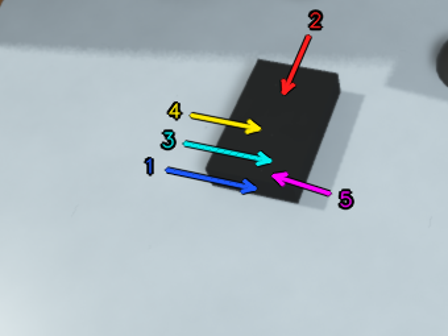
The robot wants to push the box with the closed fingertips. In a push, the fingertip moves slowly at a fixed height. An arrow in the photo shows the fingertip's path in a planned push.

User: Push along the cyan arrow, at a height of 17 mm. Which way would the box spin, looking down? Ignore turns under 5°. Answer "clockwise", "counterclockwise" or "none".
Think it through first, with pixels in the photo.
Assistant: The push goes from [185, 143] to [269, 160].
In the photo, it goes mostly right.
The center of mass is at [277, 127]. Projected to the push's height, it's at [275, 123].
The push's line passes below the center of mass.
Pushing right, below the center of mass, turns it counterclockwise.
Answer: counterclockwise
